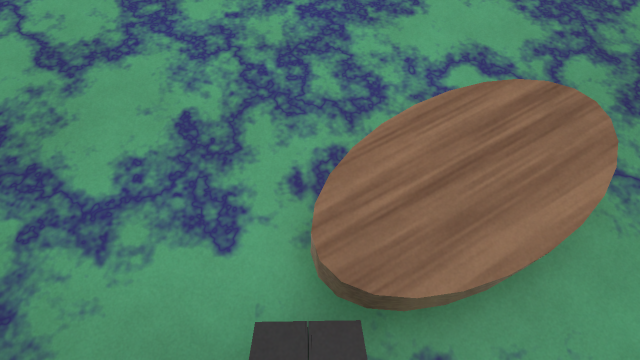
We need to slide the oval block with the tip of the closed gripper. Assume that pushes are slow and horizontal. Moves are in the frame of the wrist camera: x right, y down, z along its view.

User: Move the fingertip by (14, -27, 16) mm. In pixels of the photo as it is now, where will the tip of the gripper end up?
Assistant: (354, 239)

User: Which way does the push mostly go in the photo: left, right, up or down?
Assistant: up

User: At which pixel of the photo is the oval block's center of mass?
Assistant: (466, 183)

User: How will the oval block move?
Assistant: It slides, and turns clockwise by about 10° (seen from above).
